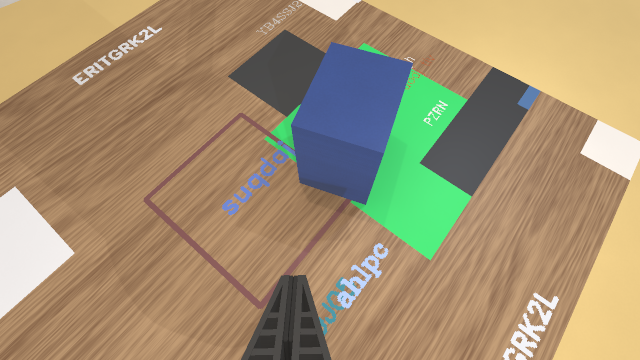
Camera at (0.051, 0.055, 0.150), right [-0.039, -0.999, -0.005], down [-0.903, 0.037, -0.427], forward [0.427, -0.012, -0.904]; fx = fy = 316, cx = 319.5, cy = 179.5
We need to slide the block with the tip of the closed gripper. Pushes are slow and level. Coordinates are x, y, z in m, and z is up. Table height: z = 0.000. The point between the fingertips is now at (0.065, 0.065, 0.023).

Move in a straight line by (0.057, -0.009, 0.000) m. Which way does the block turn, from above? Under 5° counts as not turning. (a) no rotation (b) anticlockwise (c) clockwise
c

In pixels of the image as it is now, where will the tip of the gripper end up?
(313, 157)

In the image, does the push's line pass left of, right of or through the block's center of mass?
Left of it

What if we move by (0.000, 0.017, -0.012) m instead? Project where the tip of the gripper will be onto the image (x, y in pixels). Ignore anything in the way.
(254, 294)

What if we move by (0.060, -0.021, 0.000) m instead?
(339, 150)

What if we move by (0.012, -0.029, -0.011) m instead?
(365, 259)

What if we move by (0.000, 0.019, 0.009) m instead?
(239, 289)

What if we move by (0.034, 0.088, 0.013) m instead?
(61, 203)
